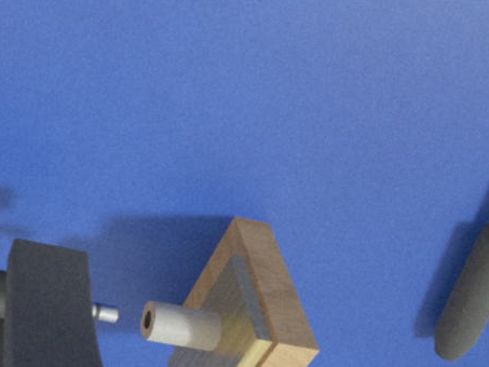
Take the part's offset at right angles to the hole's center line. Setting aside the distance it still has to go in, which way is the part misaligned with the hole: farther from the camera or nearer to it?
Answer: Nearer

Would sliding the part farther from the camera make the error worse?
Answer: No
